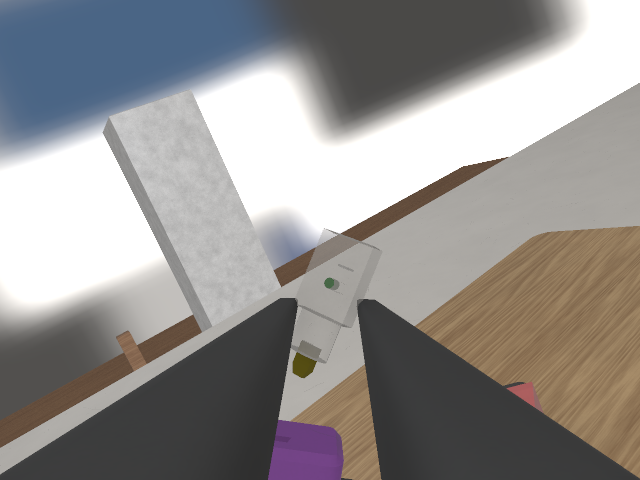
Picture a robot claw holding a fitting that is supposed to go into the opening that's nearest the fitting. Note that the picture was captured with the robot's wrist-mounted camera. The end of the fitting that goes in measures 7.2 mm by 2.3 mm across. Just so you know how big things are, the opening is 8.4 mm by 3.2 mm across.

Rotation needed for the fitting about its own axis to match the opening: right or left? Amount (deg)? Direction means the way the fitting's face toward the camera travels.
Right, 31°

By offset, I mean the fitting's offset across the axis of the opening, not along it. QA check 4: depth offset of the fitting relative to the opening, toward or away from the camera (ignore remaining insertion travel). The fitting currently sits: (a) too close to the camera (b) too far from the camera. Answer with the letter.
b

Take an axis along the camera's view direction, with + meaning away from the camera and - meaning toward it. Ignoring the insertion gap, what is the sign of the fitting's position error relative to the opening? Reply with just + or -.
+

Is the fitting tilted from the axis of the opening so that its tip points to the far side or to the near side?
Near side

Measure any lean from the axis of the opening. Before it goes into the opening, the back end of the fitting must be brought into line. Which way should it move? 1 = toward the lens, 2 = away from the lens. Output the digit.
1

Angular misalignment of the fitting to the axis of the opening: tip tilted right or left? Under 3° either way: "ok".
Left

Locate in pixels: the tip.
(297, 375)

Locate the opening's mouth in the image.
(277, 438)

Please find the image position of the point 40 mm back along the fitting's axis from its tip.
(347, 253)

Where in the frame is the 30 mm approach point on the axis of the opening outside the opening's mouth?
(291, 340)

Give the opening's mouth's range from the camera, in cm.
15.9 cm

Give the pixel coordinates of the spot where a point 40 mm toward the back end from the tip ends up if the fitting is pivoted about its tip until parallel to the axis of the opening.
(317, 246)

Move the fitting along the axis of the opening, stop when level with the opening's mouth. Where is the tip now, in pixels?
(289, 431)

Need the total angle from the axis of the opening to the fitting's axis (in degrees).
16°
